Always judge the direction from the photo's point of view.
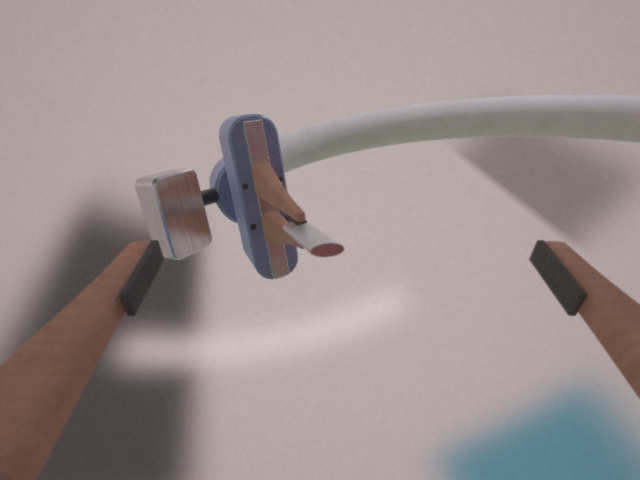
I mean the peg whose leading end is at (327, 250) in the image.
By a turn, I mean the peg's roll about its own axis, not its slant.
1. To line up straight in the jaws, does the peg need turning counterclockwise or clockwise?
Counterclockwise

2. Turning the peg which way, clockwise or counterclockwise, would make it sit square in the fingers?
Counterclockwise
